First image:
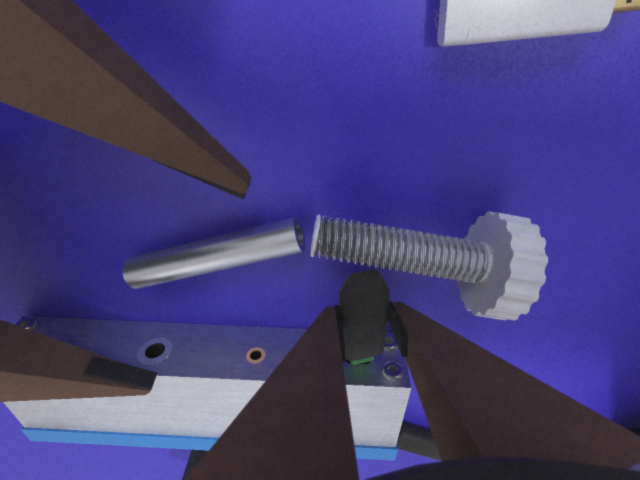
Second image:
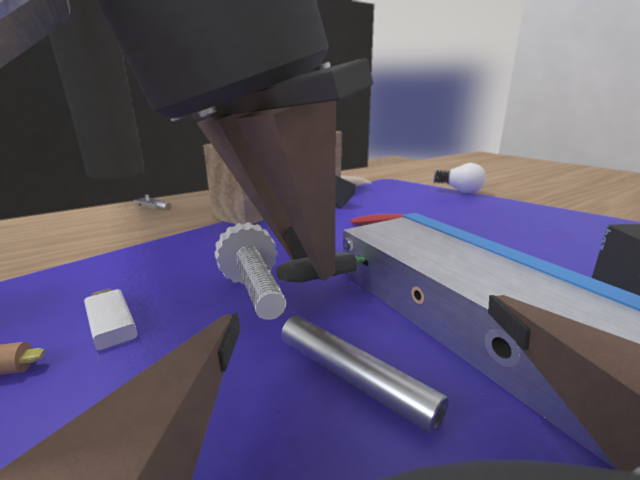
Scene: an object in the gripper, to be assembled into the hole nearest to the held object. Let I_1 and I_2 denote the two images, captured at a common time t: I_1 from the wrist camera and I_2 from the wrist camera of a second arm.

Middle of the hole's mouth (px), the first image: (358, 360)
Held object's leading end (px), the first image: (362, 360)
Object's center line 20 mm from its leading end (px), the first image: (363, 324)
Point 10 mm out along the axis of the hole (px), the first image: (360, 341)
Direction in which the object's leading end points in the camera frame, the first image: [0.06, 0.77, 0.64]
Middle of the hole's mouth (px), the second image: (362, 260)
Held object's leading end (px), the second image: (359, 259)
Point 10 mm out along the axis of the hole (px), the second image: (344, 265)
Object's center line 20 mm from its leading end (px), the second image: (324, 265)
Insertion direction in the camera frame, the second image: [0.87, -0.19, 0.45]
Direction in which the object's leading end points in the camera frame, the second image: [0.83, -0.12, 0.54]
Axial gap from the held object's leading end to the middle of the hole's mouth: 0.8 mm
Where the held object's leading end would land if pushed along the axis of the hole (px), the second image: (361, 258)
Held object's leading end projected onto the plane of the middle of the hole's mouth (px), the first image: (361, 361)
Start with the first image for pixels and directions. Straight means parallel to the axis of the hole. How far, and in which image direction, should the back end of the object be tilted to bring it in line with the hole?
3° to the right
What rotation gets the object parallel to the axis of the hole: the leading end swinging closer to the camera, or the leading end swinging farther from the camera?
Closer
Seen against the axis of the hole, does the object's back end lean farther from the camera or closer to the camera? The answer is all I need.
Closer
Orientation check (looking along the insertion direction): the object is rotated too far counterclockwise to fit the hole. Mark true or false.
True
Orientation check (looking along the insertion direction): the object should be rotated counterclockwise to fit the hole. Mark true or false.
False
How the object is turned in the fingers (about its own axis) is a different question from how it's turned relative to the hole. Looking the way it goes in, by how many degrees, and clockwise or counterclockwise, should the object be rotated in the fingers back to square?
It should be rotated 10° clockwise back to square.
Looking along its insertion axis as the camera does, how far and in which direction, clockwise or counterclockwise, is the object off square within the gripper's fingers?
It's 10° counterclockwise off square in the fingers.
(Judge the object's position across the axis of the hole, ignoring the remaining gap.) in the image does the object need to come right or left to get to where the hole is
left
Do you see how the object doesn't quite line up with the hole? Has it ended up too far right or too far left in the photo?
It's ended up too far right.
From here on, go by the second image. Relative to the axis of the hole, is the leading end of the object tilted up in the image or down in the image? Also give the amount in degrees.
3° down
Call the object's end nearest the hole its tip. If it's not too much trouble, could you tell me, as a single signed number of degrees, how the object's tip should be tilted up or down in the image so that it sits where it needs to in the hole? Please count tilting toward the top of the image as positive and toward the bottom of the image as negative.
+3°
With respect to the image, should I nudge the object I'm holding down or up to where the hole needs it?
down
